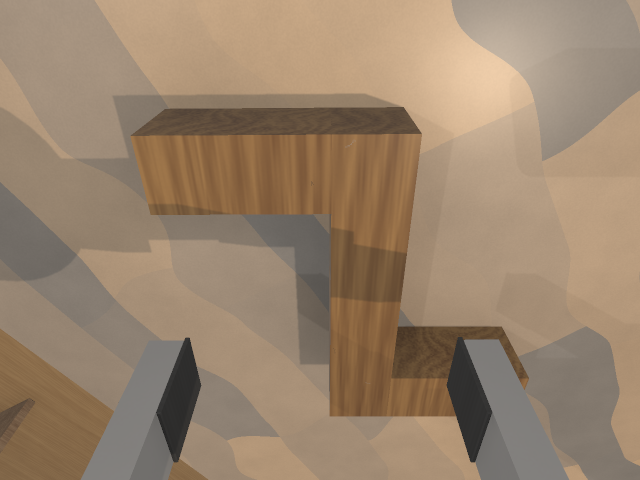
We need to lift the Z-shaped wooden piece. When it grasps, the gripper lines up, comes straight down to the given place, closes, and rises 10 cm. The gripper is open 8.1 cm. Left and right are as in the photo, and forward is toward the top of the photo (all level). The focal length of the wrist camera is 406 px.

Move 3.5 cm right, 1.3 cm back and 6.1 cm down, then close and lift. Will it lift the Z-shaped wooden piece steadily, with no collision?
Yes.
